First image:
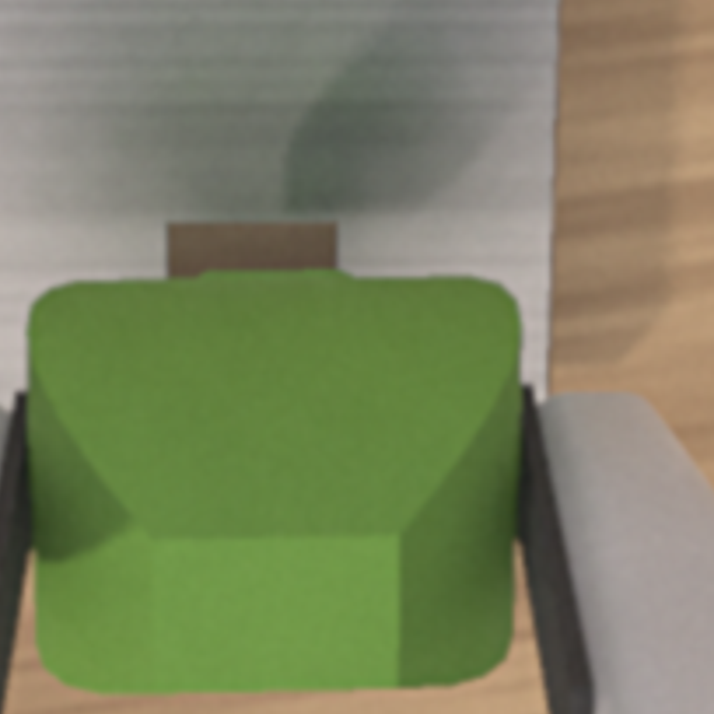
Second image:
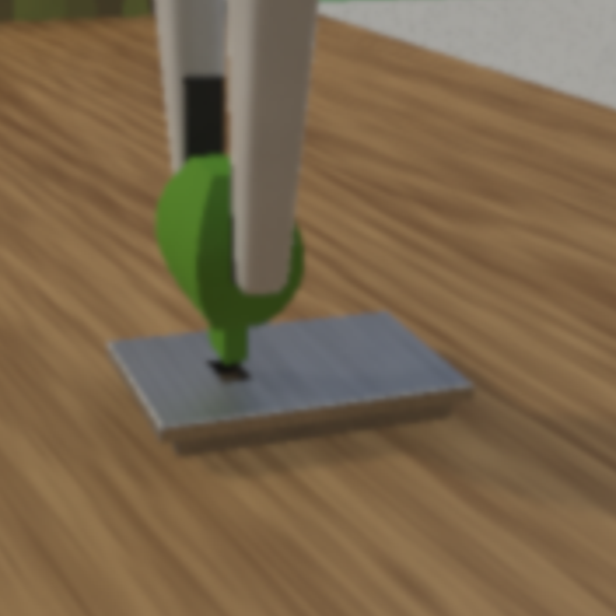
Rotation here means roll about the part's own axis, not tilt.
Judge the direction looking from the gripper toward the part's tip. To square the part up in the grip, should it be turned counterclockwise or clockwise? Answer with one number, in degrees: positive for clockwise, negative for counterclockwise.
0
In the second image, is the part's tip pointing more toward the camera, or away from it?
away
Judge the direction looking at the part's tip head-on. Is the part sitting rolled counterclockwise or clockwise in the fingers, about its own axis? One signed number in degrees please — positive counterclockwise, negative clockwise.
0
